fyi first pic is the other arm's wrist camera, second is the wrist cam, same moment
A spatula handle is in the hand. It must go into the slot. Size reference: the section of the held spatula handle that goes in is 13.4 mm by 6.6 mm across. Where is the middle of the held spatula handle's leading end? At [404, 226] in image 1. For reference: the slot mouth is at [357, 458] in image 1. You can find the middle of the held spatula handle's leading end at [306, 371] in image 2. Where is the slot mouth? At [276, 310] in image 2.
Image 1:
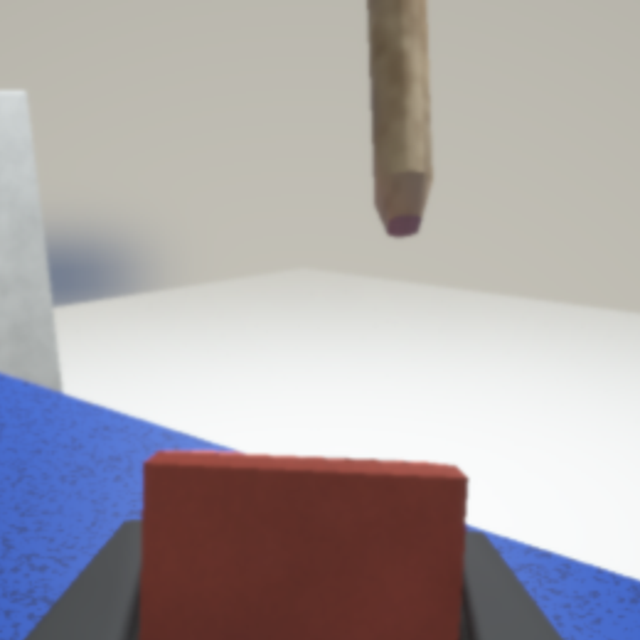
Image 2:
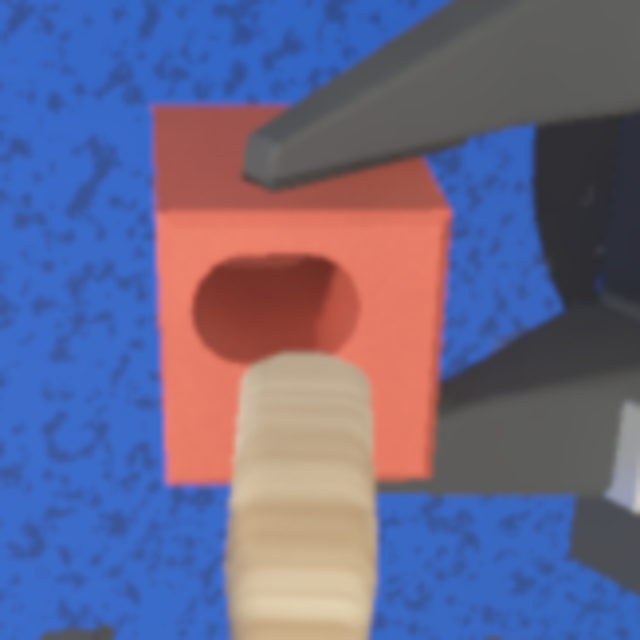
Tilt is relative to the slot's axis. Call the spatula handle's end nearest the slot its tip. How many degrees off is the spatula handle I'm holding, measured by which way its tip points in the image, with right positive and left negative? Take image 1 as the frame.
5°
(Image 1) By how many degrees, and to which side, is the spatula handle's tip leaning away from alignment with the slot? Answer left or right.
5 degrees, right
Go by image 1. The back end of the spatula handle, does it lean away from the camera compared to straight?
Yes
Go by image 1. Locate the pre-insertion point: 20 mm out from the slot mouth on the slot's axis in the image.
[365, 296]
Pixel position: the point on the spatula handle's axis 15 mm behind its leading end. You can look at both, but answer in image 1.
[399, 101]
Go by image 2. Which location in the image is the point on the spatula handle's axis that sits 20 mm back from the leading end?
[303, 473]
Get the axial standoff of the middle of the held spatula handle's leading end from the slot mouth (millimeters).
28.3 mm
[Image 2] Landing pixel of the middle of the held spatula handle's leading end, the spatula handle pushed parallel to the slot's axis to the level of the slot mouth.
[284, 275]
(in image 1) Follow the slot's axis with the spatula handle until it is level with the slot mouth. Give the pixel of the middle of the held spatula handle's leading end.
[390, 459]
